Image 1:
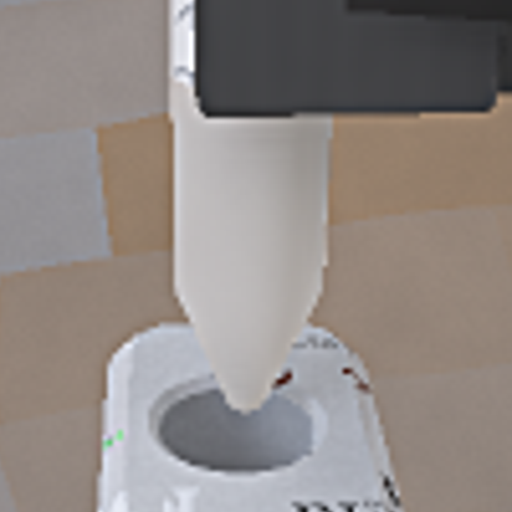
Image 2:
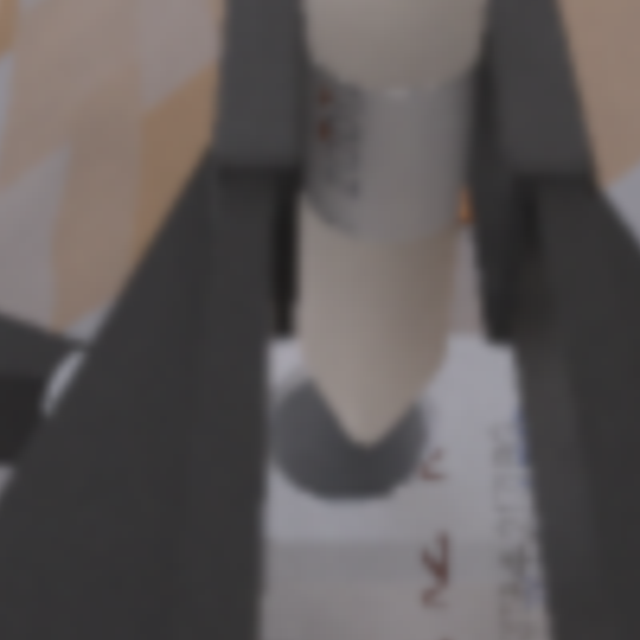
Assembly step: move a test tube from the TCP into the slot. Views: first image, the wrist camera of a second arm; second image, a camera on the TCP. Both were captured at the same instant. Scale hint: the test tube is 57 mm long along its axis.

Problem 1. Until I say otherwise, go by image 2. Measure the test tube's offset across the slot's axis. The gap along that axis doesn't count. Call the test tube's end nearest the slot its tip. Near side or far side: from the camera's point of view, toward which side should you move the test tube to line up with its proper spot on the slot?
Far side
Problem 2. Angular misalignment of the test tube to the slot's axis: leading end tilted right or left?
left
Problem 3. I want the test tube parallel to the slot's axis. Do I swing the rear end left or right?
left
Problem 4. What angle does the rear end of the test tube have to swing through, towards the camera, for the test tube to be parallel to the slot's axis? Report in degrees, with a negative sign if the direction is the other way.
0
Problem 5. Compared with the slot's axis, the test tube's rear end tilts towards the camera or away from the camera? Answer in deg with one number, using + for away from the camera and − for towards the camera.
0
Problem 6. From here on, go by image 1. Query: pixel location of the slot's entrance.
(237, 420)
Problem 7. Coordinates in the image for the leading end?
(245, 403)
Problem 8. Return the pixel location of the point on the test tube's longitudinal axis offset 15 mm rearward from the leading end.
(249, 242)
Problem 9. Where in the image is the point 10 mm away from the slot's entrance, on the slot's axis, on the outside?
(241, 319)
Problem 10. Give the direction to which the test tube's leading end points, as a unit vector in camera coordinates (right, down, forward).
[0.00, 0.85, 0.52]
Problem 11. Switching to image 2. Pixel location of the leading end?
(366, 428)
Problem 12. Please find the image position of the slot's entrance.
(347, 425)
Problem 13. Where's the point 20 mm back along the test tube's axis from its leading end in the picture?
(377, 263)
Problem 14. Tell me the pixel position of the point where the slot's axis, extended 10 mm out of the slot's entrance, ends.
(341, 348)
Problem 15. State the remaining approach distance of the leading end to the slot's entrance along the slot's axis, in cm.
0.1 cm
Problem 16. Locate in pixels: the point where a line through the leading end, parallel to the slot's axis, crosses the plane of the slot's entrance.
(366, 433)
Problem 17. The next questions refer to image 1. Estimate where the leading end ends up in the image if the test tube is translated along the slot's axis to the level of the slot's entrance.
(245, 409)
